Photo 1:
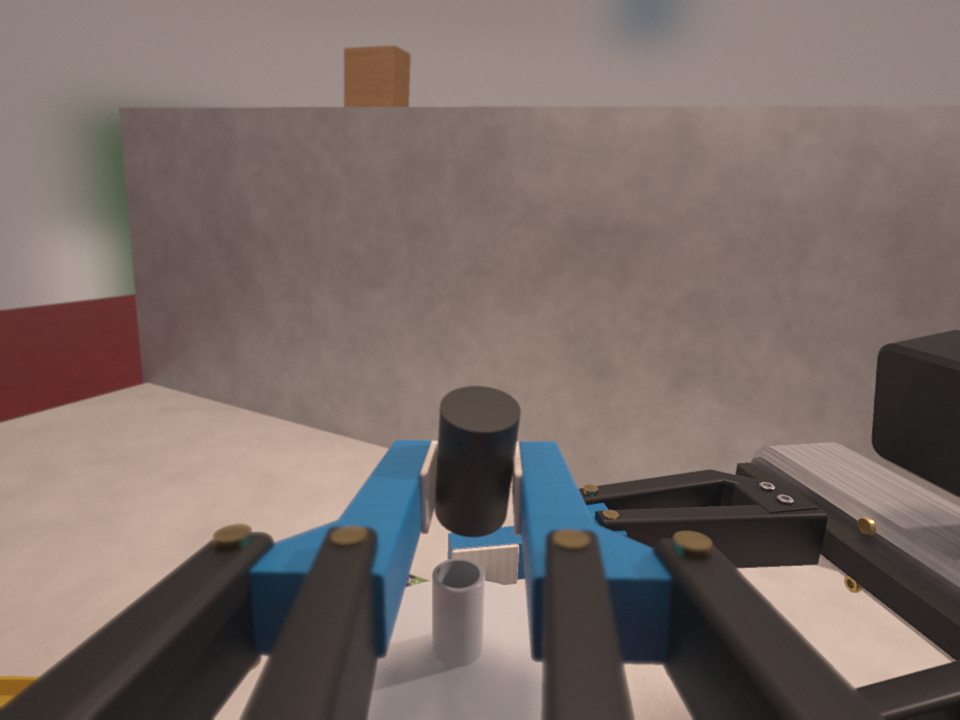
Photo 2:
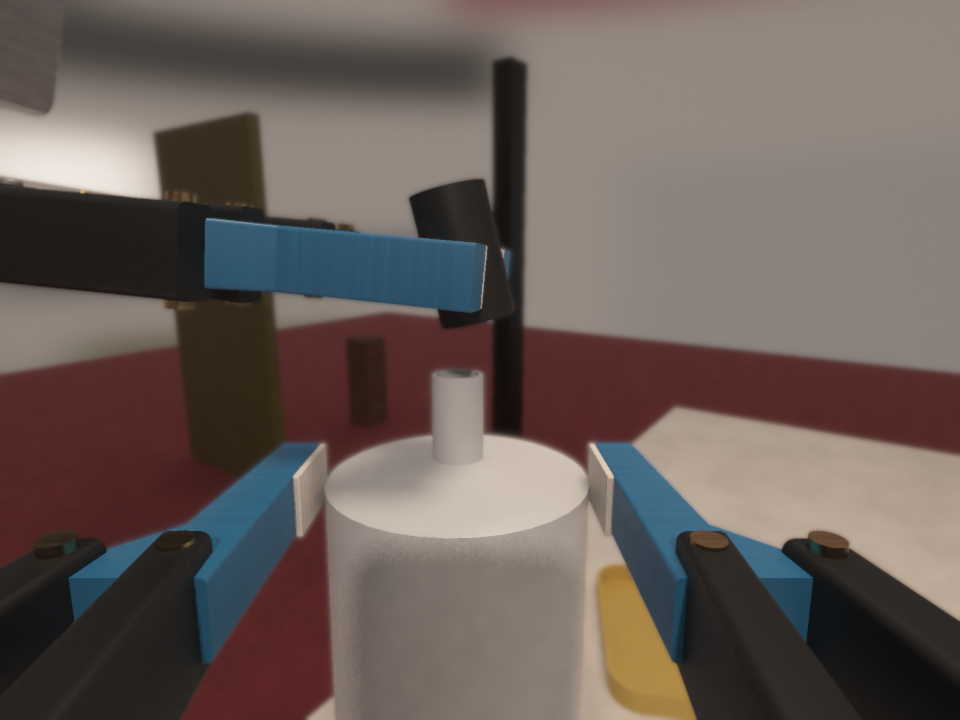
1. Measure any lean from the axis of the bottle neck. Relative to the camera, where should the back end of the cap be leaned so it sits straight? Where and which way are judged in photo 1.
Away from the camera
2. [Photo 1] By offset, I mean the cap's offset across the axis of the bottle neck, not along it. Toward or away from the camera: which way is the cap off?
Away from the camera
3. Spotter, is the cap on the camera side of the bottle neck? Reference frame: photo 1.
No
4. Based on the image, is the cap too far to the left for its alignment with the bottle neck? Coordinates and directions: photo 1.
No
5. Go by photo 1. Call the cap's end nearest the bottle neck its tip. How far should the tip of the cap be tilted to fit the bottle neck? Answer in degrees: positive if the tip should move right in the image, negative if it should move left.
+3°
